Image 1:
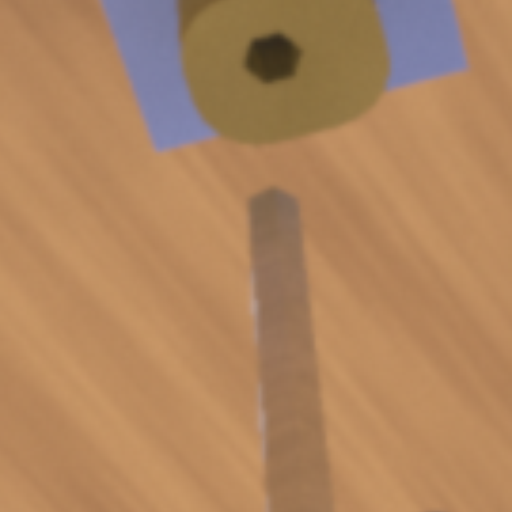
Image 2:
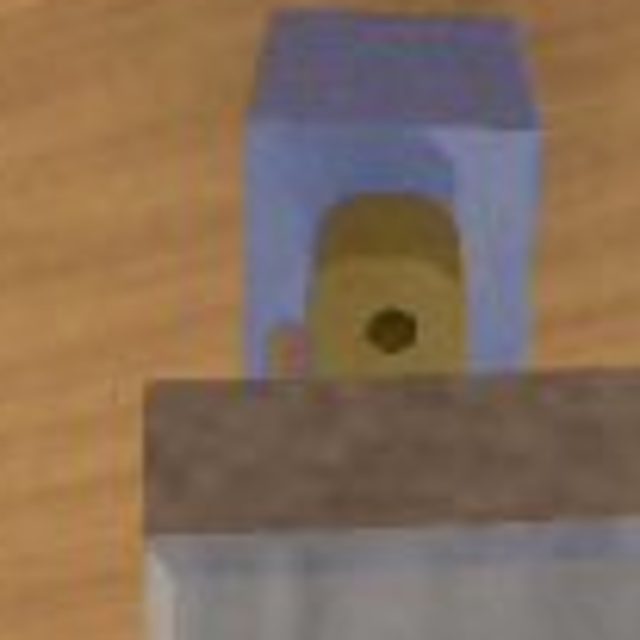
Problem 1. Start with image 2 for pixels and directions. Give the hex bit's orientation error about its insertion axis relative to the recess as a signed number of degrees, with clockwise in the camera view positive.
-12°
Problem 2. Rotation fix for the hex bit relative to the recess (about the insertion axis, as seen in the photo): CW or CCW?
CW
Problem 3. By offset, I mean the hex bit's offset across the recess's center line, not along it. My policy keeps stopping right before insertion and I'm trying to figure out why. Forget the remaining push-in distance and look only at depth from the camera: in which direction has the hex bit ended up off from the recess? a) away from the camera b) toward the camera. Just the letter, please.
b
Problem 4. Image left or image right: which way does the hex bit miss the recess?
Image left
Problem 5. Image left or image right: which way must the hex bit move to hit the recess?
Image right
